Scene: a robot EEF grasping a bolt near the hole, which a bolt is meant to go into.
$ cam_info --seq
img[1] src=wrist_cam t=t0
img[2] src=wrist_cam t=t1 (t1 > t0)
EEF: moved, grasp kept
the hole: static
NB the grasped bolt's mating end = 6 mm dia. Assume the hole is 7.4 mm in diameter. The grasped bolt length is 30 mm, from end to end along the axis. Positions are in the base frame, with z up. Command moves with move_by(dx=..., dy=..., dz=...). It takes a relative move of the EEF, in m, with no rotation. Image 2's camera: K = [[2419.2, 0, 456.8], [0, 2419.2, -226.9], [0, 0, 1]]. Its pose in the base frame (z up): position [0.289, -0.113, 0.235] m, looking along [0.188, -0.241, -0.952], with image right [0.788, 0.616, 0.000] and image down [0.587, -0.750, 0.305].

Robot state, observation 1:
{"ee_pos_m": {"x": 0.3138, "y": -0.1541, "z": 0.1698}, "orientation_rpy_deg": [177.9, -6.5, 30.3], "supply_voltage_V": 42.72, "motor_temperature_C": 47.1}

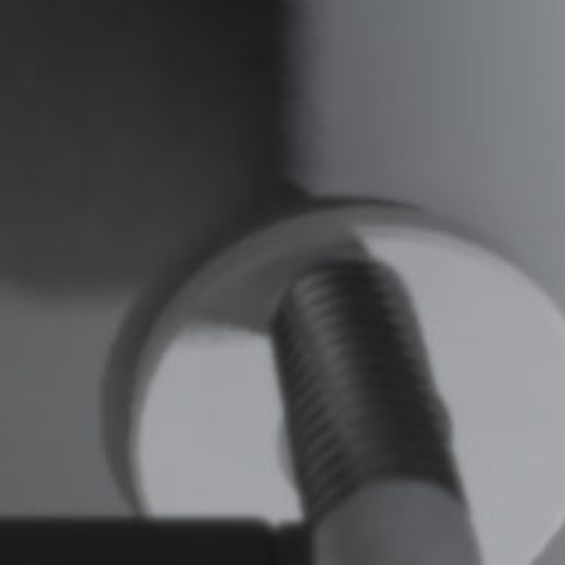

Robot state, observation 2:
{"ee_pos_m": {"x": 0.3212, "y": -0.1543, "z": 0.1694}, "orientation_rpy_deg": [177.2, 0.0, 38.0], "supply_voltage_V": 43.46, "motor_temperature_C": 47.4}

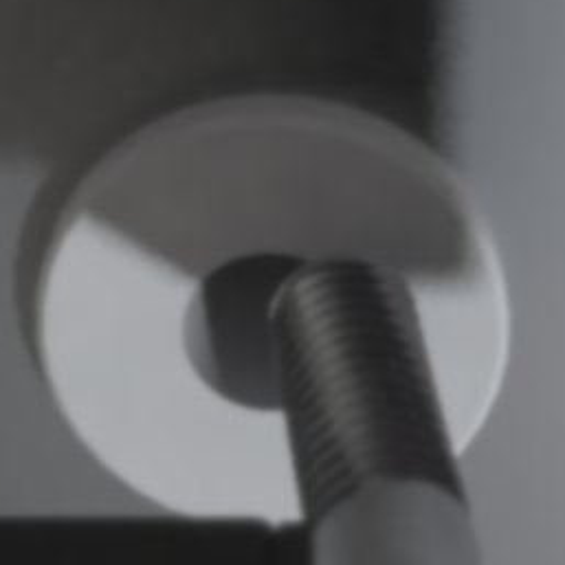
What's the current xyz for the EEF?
{"x": 0.3212, "y": -0.1543, "z": 0.1694}

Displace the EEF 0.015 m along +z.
move_by(dx=0.0000, dy=0.0000, dz=0.0150)

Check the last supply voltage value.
43.46 V
